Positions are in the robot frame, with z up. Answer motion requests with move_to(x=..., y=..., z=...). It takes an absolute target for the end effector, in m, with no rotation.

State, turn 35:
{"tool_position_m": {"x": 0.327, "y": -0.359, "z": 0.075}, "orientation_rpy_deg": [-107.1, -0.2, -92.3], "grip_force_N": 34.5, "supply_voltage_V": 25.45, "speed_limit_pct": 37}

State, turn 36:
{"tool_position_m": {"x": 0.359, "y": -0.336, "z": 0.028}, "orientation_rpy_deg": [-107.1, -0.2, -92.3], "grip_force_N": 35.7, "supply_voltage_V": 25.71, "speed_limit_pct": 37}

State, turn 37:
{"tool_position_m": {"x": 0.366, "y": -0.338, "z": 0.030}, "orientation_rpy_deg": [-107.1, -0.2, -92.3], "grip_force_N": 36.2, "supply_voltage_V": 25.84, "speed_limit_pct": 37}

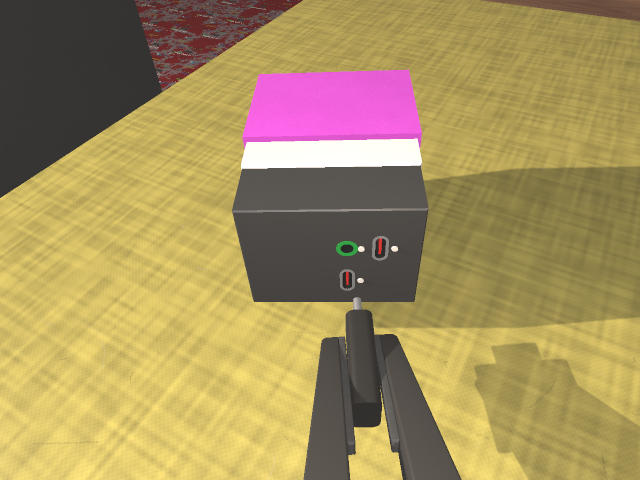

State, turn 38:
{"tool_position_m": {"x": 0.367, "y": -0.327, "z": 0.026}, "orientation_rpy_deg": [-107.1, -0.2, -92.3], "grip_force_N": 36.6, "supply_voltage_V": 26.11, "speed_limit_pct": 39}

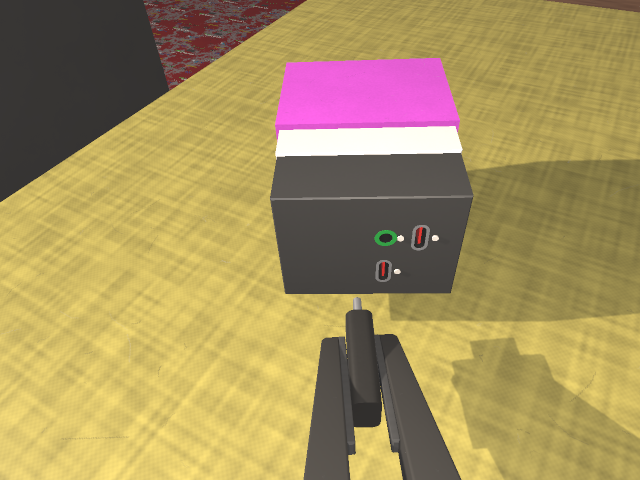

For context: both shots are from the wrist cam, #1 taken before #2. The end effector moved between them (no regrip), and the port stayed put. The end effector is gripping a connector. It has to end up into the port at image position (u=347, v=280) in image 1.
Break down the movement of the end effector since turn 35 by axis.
{"x": 0.040, "y": 0.032, "z": -0.049}
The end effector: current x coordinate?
0.367 m
